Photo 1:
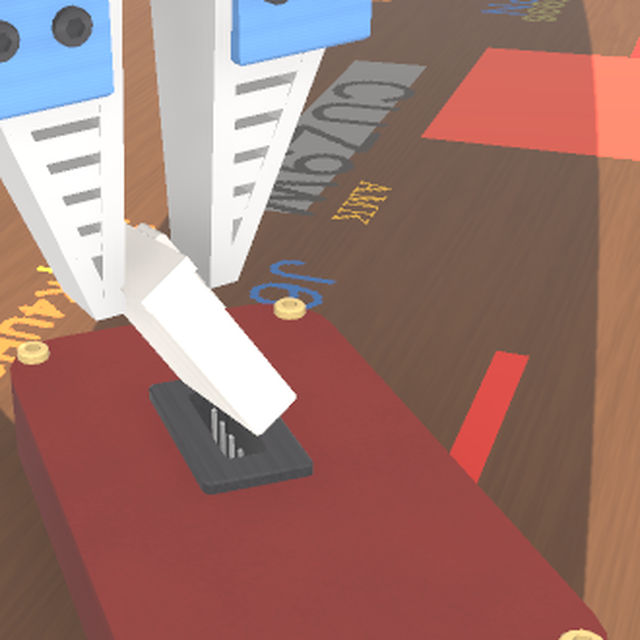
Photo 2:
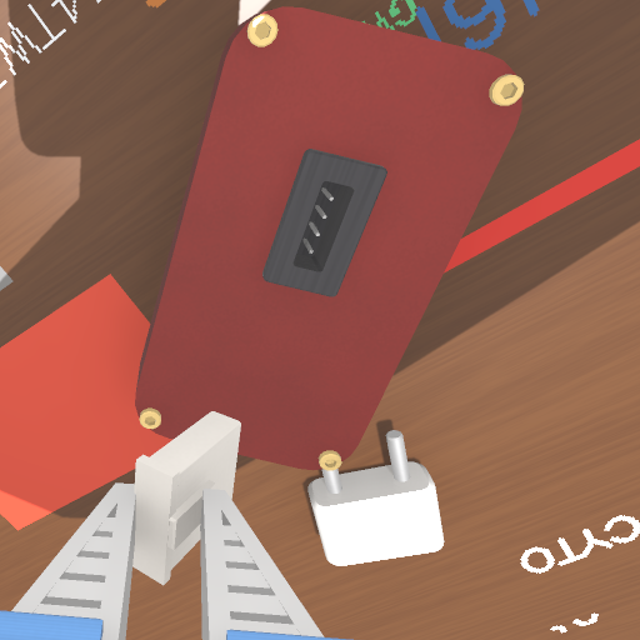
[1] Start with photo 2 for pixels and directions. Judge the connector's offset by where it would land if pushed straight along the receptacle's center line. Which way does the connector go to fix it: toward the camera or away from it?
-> Toward the camera, 29.1 mm.
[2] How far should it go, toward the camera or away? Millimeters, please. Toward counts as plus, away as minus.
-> +29.1 mm
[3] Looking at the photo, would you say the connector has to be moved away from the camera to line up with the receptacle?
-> No
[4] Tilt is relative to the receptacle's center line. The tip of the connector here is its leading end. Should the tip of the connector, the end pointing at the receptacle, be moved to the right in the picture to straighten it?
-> No
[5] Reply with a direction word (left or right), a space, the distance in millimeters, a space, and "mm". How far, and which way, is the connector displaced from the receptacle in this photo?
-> left 32.6 mm
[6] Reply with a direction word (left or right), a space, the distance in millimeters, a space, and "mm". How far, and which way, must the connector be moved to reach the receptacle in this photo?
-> right 32.6 mm
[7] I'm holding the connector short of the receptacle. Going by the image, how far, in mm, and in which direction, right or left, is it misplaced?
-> 32.6 mm, left
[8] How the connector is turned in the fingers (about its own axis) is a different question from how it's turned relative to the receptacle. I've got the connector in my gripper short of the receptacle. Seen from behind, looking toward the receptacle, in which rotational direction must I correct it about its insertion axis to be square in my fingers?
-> Counter-clockwise
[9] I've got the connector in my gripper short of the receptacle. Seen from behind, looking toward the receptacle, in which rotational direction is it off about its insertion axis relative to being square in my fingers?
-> Clockwise
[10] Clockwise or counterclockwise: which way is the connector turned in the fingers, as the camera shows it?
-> clockwise
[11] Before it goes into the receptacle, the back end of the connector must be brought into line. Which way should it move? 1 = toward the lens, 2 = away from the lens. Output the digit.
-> 2
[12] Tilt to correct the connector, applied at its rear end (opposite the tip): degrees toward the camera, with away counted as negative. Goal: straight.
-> -20°
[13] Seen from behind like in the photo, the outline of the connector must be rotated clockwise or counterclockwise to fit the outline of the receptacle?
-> clockwise
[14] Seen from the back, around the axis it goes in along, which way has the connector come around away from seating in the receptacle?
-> Counterclockwise
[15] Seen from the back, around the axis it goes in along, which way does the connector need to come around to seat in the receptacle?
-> Clockwise
